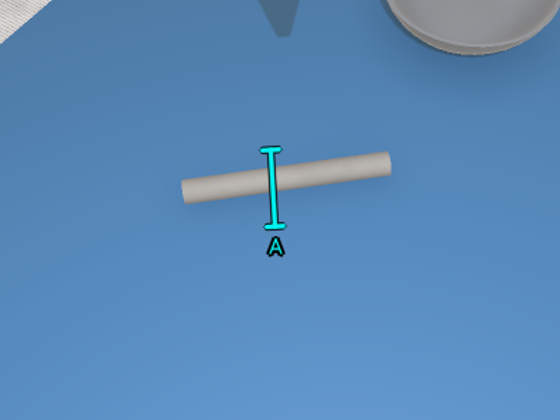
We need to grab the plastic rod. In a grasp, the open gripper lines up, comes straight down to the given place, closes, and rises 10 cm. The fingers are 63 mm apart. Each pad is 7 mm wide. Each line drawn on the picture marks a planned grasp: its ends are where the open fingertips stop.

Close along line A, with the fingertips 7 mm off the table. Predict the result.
It's held firmly, and lifts cleanly.
